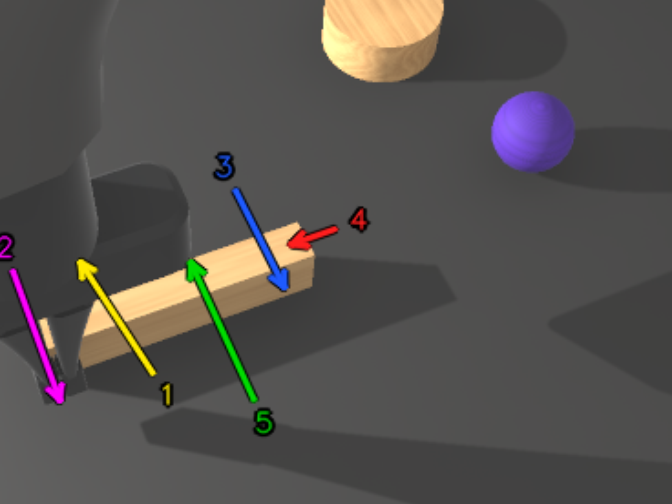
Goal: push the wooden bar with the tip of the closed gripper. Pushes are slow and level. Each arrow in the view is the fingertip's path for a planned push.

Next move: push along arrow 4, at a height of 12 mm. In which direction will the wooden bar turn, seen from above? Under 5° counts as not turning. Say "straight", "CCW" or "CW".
straight
